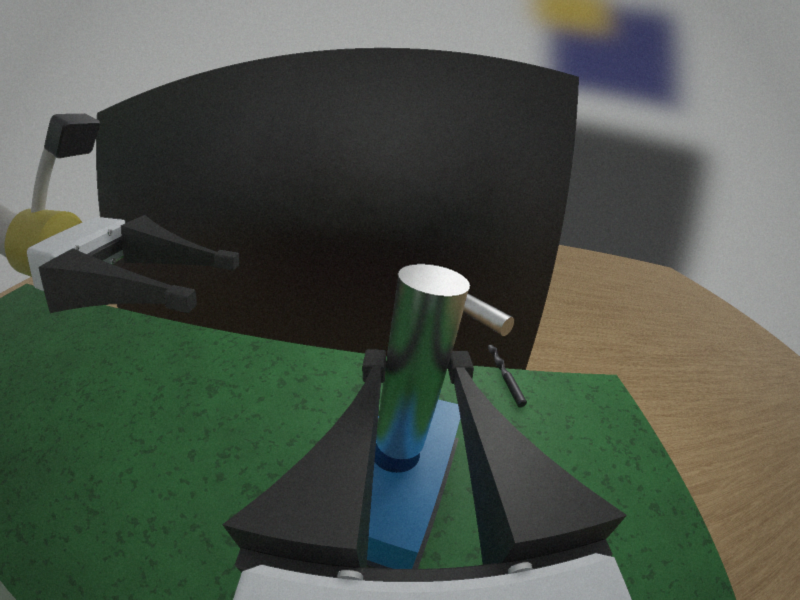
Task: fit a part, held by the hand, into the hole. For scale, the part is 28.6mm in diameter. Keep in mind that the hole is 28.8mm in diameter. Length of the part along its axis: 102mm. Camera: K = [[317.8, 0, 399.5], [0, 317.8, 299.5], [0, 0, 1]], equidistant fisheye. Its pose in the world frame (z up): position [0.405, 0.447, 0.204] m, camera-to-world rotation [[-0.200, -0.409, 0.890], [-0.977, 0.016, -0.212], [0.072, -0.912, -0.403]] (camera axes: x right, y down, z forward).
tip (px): [400, 439]
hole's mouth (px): [395, 453]
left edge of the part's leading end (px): [375, 435]
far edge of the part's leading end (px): [402, 421]
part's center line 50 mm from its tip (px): [413, 377]
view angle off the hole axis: 39°
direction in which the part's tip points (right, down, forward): [-0.13, 0.88, 0.46]
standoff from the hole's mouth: 10.9 mm
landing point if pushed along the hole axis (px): [398, 450]

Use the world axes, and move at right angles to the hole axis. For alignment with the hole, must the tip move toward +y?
yes

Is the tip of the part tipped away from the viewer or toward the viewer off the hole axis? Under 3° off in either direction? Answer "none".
away

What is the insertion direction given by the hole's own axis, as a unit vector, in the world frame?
[0.00, 0.00, -1.00]

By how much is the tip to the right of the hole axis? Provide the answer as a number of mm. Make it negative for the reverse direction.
1.5

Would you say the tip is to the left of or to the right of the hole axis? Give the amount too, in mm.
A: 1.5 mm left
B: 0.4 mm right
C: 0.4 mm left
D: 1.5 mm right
D

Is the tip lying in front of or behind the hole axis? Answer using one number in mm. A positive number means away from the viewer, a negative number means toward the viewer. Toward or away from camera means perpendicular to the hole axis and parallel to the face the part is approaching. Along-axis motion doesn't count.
2.6

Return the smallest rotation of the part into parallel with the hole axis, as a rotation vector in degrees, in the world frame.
[-3, 5, 0]

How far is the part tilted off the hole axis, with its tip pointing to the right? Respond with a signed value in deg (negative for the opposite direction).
-4

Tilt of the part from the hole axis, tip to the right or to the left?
left

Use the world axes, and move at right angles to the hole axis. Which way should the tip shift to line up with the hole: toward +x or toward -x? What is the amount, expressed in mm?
-x, 2.1 mm
